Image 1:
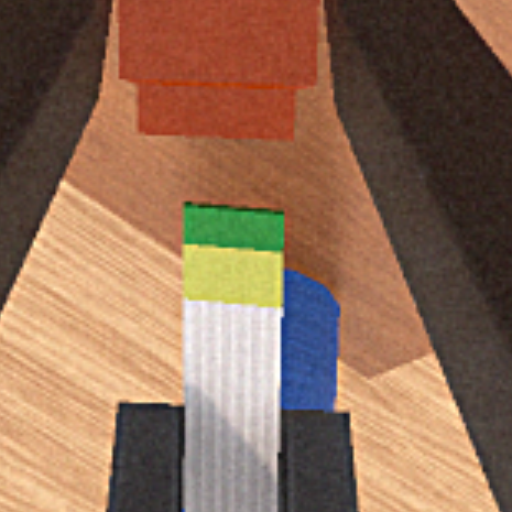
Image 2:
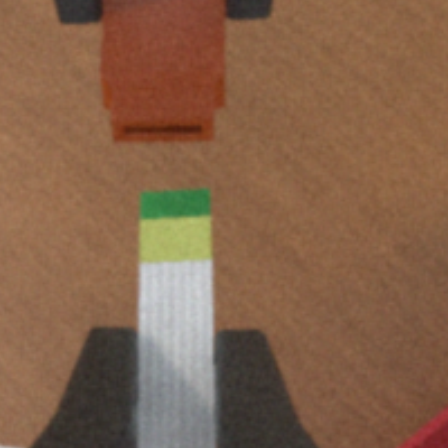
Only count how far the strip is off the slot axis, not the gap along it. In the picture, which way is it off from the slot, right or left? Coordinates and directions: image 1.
right
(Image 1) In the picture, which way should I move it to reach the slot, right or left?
left
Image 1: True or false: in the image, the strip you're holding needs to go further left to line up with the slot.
True
